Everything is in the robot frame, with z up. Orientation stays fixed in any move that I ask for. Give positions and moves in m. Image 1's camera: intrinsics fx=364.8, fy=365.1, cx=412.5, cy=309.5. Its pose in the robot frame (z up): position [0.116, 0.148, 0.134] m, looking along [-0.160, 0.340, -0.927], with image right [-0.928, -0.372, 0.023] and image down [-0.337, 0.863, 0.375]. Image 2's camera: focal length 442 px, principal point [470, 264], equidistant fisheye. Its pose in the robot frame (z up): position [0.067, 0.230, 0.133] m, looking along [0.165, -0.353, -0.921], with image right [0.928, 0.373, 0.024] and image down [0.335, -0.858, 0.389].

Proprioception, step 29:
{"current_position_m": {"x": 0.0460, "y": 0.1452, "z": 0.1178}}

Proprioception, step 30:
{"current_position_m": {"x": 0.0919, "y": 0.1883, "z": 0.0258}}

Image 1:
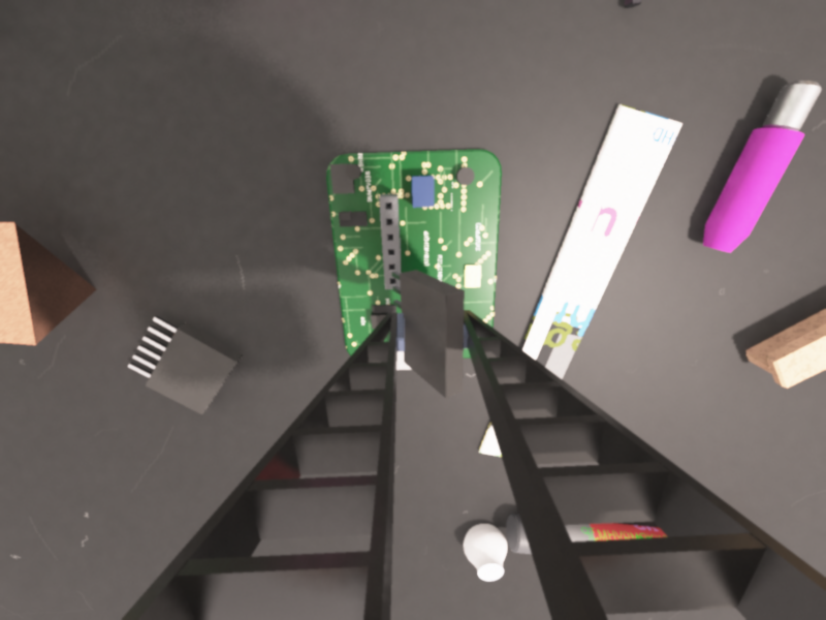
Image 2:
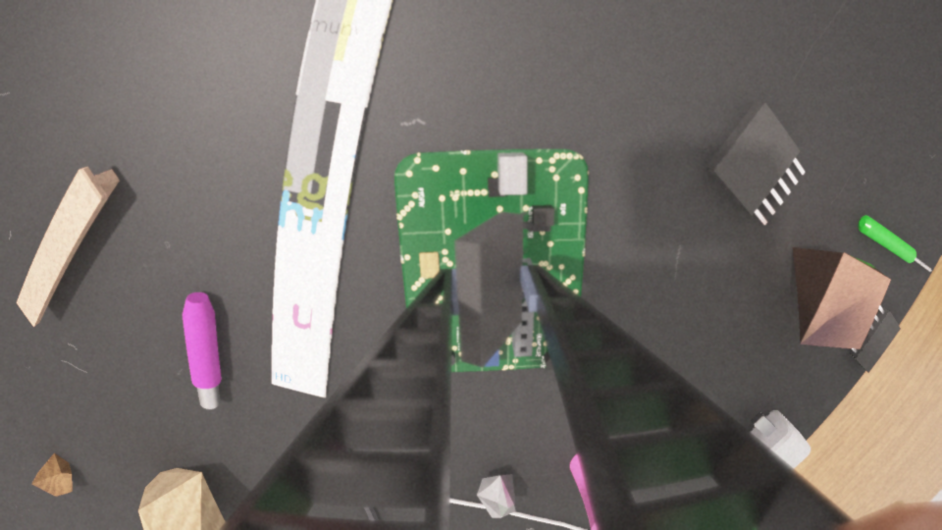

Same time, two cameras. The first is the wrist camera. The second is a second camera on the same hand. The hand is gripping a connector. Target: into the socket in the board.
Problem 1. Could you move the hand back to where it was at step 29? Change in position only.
{"x": -0.0459, "y": -0.0431, "z": 0.0920}
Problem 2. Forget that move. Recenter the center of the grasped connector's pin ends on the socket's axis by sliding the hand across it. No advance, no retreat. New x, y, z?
{"x": 0.1012, "y": 0.1687, "z": 0.0258}
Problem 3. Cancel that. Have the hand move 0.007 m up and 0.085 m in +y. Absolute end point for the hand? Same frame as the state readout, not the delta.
{"x": 0.0919, "y": 0.2733, "z": 0.0328}
